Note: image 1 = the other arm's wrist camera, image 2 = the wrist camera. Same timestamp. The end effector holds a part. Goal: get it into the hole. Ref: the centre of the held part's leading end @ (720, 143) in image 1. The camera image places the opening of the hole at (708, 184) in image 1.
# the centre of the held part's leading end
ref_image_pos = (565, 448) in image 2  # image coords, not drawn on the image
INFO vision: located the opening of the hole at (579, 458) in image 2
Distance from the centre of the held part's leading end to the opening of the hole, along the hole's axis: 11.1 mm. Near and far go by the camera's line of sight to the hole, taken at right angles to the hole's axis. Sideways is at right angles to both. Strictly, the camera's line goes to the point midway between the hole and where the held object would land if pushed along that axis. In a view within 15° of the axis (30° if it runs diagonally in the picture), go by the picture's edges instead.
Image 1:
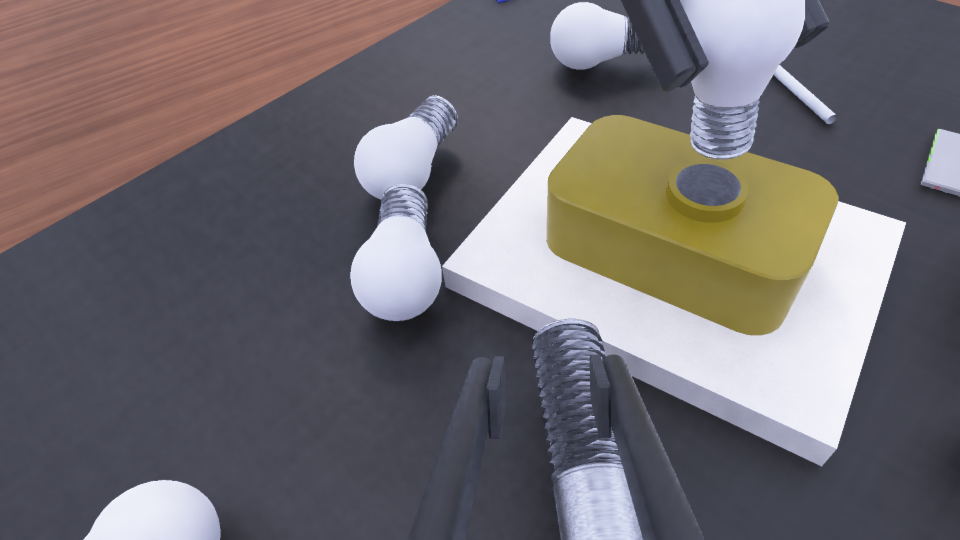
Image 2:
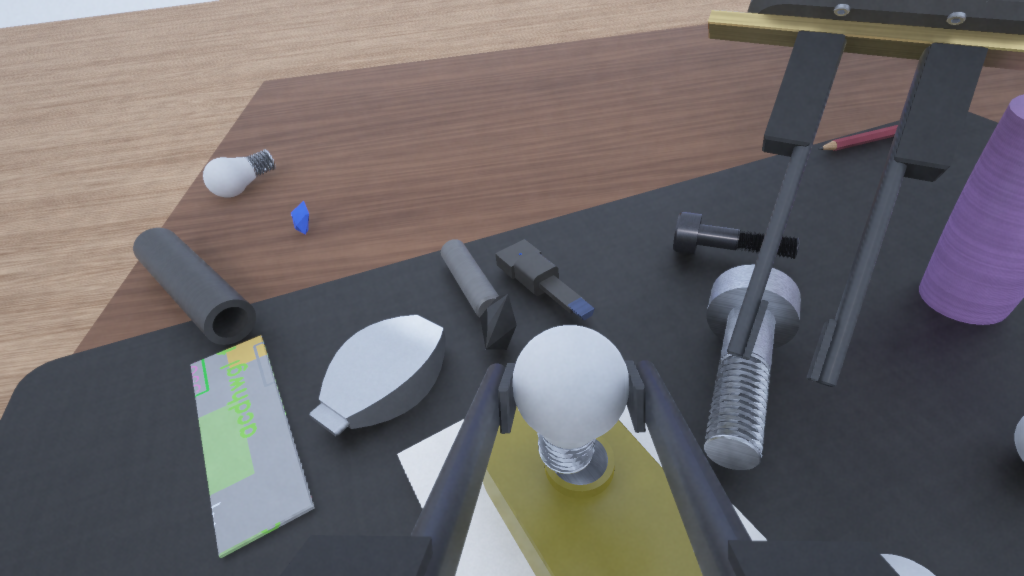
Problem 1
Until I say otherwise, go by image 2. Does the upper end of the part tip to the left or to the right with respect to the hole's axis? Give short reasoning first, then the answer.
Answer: Lower end at (565, 448)
50 mm back along its center line: (572, 349)
If it were straight, that would be at (560, 333)
The difference has a component of 12.0 px to the right
At about 4.25 px/mm, that's 12.0 / 4.25 = 2.8 mm
Its upper end leans asin(2.8 / 50) = 3° that way, so its lower end points to the left
Final answer: Right
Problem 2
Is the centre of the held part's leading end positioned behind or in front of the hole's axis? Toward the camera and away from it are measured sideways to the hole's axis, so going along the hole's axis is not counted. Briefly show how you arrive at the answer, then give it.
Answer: Image 2: lower end at (565, 448), hole at (579, 458)
Image 1: lower end at (720, 143), hole at (708, 184)
Let g be the gap along the axis, d the offset away from image 2's camera, and s the offset to the right in image 2
s ≈ -4.0 mm
In image 2 it looks 2.7 mm out along the axis: 0.52 g + 0.86 d + 0.02 s = 2.7
In image 1 it looks 11.9 mm out along the axis: 0.76 g - 0.44 d - 0.48 s = 11.9
Solving: g = 11.1 mm, d = -3.5 mm
Final answer: In front
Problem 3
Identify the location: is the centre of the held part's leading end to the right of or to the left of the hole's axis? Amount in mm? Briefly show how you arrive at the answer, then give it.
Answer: Lower end at (565, 448), hole at (579, 458)
Gap along the axis ≈ 11.1 mm
Pushed straight in, it lands at (566, 468)
Its miss has a component of 12.7 px to the left
Scale that way ≈ 3.18 px/mm
Offset = 12.7 / 3.18 = 4.0 mm
Final answer: Left, 4.0 mm
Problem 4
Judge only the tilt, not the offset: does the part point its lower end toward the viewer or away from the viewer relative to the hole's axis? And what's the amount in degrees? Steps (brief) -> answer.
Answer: Lower end at (565, 448)
50 mm back along its center line: (572, 349)
If it were straight, that would be at (560, 333)
The difference has a component of 15.6 px toward the viewer
At about 3.11 px/mm, that's 15.6 / 3.11 = 5.0 mm
Its upper end leans asin(5.0 / 50) = 6° that way, so its lower end points away from the viewer
Final answer: Away, 6 degrees
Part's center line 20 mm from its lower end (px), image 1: (729, 78)
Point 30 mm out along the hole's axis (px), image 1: (733, 95)
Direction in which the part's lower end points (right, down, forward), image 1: [0.16, 0.69, 0.71]
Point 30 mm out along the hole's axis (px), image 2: (577, 400)
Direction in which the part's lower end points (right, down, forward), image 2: [0.04, 0.68, 0.73]
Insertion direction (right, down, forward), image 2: [0.09, 0.75, 0.66]
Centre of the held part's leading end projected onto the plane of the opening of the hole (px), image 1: (712, 173)
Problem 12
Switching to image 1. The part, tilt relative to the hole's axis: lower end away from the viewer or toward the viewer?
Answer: Toward
